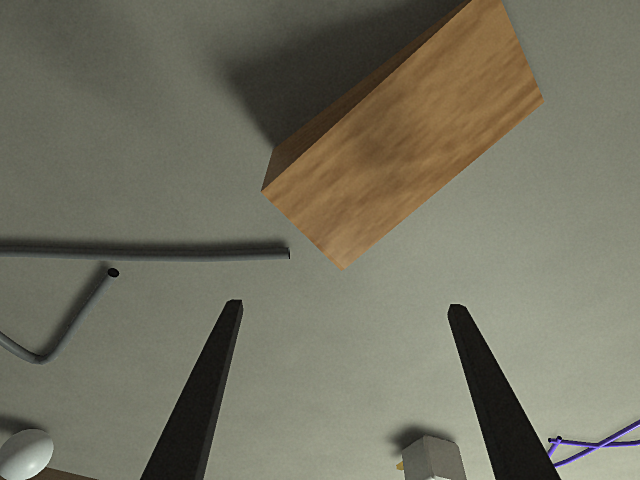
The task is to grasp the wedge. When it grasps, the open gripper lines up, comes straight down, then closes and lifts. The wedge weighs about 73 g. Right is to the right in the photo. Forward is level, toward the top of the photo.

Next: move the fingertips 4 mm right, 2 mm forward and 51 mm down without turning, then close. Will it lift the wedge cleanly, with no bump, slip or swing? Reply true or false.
false

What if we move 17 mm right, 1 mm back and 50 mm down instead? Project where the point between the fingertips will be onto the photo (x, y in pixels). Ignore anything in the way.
[375, 233]

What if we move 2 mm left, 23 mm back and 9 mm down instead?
[338, 326]
